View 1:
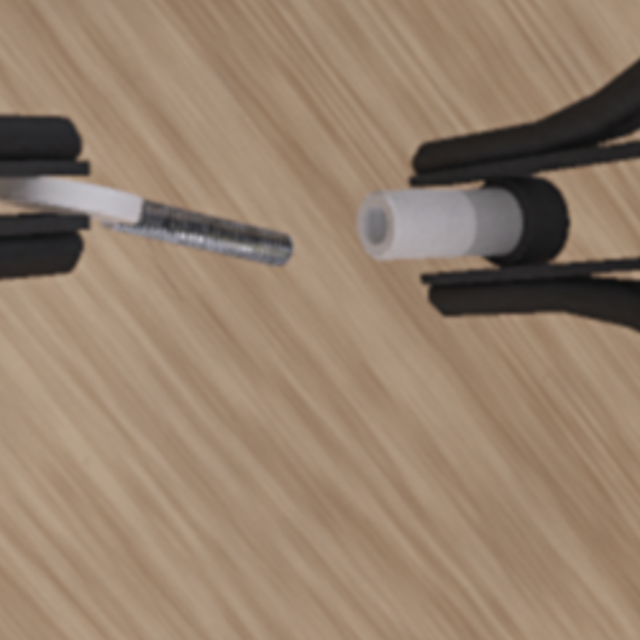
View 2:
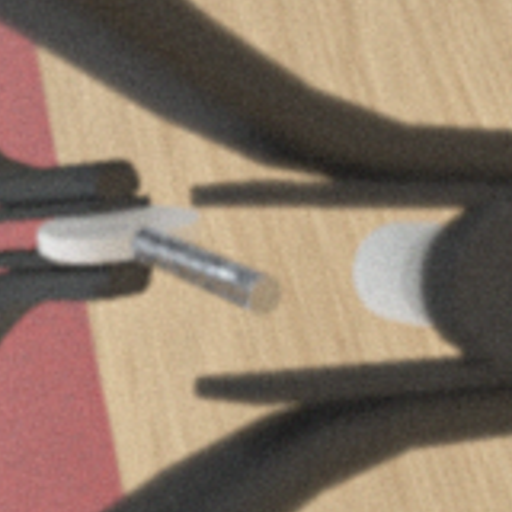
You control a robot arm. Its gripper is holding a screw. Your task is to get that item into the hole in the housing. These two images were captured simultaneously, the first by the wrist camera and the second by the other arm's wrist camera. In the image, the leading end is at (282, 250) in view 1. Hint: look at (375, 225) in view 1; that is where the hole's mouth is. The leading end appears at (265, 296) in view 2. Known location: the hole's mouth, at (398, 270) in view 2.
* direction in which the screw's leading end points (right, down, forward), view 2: [0.66, 0.21, -0.72]
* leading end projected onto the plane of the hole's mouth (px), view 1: (411, 245)
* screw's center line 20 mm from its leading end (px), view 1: (141, 217)
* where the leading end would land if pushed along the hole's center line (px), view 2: (324, 307)

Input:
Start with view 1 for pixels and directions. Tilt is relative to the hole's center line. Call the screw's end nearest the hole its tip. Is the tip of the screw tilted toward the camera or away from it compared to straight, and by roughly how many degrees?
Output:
Away from the camera, 14°

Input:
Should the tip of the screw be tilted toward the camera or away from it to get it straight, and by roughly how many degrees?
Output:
Toward the camera, 14°
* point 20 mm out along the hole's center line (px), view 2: (321, 262)

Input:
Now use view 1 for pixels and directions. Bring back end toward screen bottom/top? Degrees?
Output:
Toward screen bottom, 11°

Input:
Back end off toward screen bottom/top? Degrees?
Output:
Toward screen top, 11°
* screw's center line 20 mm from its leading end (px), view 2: (164, 251)

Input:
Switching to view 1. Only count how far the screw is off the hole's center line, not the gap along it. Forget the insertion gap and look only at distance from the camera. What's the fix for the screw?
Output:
Move it away from the camera.

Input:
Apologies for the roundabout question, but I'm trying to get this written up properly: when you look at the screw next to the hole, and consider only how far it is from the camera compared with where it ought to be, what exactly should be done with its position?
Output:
Move it farther from the camera

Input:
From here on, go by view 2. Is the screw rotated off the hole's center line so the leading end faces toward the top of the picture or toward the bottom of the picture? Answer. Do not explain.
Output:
down

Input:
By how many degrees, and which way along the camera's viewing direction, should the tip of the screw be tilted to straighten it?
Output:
16° toward the camera

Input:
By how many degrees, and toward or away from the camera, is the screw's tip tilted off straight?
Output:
16 degrees, away from the camera.
